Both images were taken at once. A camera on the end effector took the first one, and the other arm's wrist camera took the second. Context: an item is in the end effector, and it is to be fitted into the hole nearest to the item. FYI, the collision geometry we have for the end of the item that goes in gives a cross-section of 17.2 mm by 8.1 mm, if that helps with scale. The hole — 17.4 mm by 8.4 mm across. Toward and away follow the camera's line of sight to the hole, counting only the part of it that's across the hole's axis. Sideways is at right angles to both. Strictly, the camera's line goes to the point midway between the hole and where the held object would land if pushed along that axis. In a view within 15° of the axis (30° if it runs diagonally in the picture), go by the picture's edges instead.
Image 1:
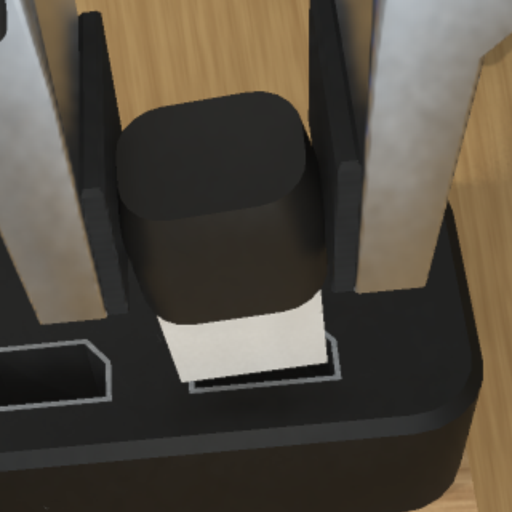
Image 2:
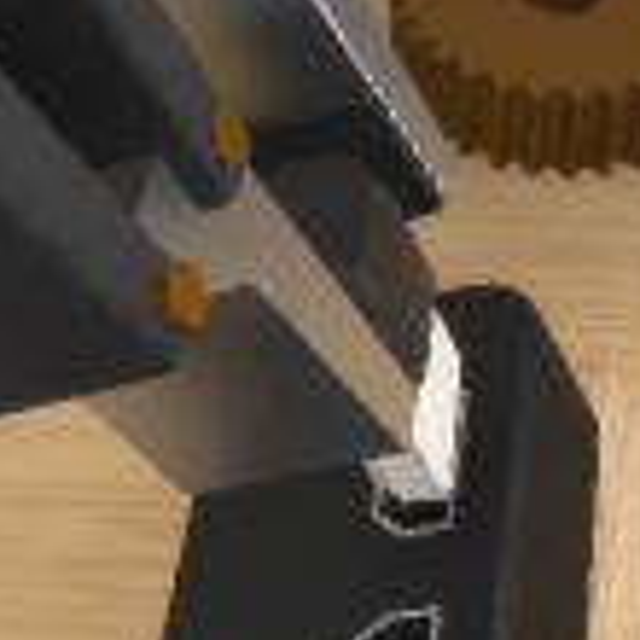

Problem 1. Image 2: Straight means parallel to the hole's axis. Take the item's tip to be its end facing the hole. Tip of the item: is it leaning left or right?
Left.

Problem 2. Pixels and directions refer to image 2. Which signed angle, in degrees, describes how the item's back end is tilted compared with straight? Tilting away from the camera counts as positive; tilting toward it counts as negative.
-8°

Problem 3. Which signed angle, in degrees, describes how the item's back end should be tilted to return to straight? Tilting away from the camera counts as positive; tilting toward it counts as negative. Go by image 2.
+8°

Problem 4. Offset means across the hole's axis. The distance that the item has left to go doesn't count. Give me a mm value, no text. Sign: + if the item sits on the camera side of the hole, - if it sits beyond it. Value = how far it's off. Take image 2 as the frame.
2.9

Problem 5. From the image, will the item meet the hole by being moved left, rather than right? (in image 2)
Yes

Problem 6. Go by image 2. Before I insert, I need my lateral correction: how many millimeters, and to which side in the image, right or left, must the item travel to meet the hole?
1.9 mm, left

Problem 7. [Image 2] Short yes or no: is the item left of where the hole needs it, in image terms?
No
